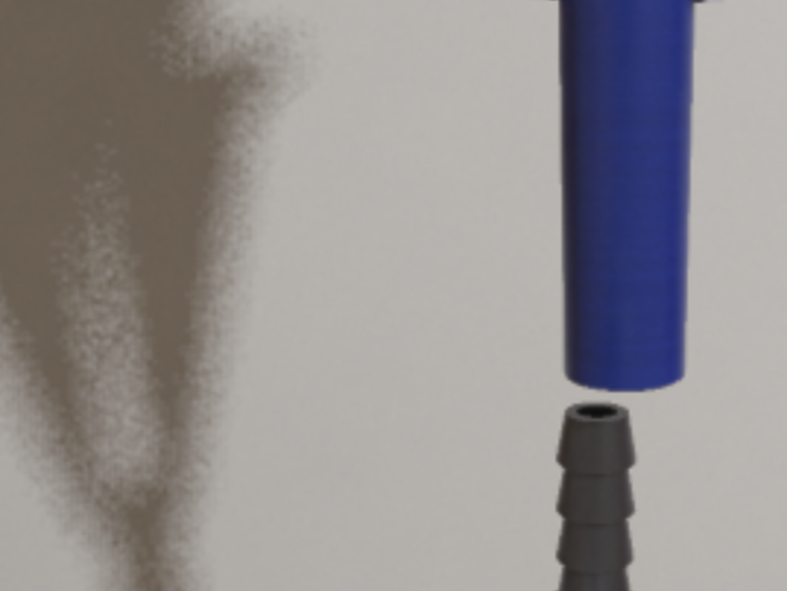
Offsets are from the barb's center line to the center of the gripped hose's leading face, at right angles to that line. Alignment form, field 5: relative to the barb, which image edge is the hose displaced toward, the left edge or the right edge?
Right edge
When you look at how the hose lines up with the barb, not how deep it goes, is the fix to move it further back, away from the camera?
Yes
